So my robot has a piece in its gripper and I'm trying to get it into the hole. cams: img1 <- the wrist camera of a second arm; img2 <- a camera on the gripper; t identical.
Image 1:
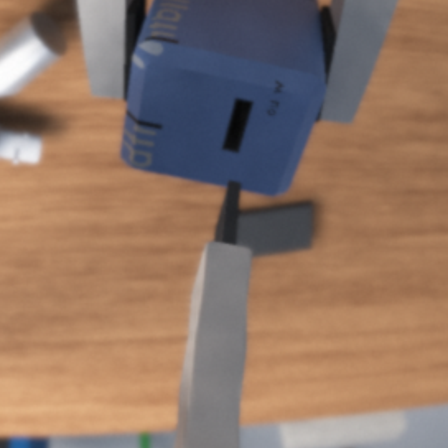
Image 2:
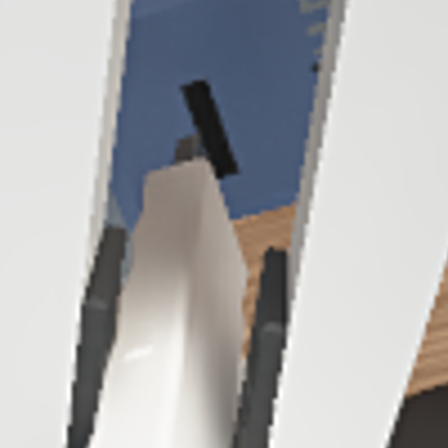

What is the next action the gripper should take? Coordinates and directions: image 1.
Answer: It's lined up and straight, so guide it straight in.
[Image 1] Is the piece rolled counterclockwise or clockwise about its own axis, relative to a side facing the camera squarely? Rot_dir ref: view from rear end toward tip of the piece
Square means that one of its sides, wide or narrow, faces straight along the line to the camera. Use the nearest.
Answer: Clockwise
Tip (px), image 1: (227, 204)
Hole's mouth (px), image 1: (237, 126)
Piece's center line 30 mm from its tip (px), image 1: (207, 408)
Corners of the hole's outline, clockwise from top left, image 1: (237, 99), (251, 102), (237, 151), (223, 148)
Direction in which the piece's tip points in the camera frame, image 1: [0.06, -0.74, 0.67]
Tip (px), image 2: (203, 182)
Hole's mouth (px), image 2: (210, 129)
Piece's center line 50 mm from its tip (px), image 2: (168, 432)
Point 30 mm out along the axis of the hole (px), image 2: (194, 235)
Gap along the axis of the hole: 16.6 mm
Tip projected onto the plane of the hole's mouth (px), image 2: (211, 127)
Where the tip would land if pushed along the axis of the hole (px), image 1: (235, 126)
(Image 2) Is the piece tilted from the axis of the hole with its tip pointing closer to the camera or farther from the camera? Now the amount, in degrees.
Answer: 0°
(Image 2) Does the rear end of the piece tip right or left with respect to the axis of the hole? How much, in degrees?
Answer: 0°
